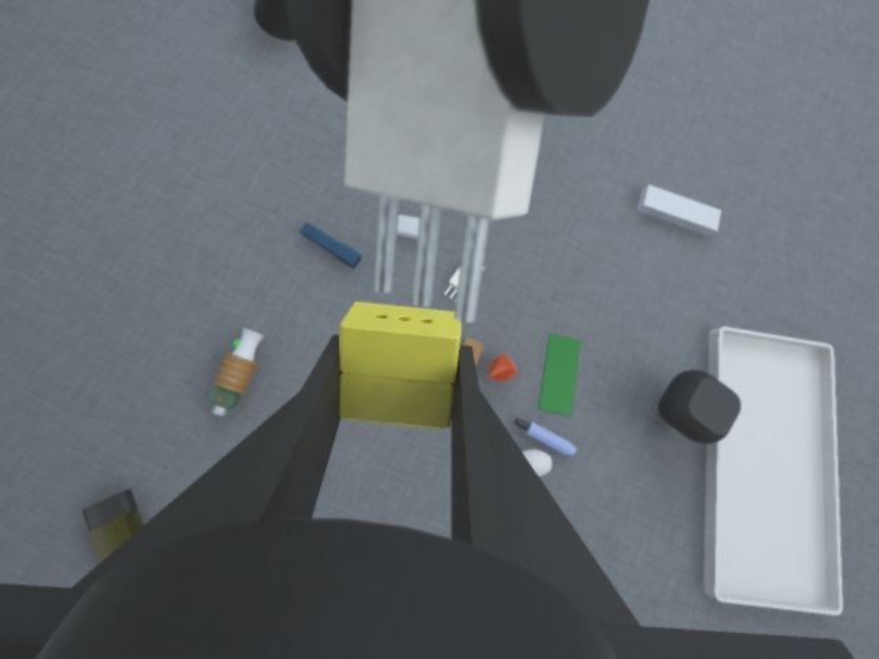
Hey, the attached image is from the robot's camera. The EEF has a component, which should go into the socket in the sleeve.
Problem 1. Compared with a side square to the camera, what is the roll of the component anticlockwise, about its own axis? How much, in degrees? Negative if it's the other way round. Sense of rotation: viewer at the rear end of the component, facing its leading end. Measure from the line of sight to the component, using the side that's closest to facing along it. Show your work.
Across its leading end, its midline runs from [376, 287] to [472, 321]
Square to the camera, that would run from [360, 296] to [481, 309]
So it's rolled about 36° clockwise
Answer: -36
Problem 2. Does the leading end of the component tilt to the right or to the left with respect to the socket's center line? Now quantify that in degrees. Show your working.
Leading end at [421, 303]
20 mm back along its center line: [444, 79]
If it were straight, that would be at [439, 78]
The difference has a component of 5.2 px to the right
At about 11.97 px/mm, that's 5.2 / 11.97 = 0.4 mm
Its rear end leans asin(0.4 / 20) = 1° that way, so its leading end points to the left
Answer: left, 1°
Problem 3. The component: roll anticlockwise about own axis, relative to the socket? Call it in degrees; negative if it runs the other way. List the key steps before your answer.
Across its leading end, its midline runs from [376, 287] to [472, 321]
Matched to the socket, that would run from [360, 295] to [481, 310]
So it's rolled about 33° clockwise
Answer: -33
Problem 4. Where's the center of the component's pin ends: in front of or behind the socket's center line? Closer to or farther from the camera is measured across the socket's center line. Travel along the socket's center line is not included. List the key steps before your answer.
Leading end at [421, 303], socket at [403, 318]
Gap along the axis ≈ 24.4 mm
Pushed straight in, it lands at [405, 499]
Its miss has a component of 162.7 px toward the viewer
Scale that way ≈ 2.87 px/mm
Offset = 162.7 / 2.87 = 56.7 mm
Answer: in front
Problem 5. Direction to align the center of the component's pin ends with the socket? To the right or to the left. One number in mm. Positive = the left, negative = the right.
2.2
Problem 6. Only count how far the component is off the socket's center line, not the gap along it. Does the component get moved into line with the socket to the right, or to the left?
left
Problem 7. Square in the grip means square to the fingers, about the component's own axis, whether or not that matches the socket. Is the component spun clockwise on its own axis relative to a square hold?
no
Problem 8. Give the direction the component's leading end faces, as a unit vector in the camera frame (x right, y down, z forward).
[-0.11, 0.93, 0.36]
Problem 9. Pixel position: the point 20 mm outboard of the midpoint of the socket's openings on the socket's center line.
[409, 229]
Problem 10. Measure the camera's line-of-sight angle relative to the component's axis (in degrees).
71°
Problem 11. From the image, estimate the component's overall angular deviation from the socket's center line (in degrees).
1°
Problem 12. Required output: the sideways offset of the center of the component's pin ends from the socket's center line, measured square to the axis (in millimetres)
56.8 mm
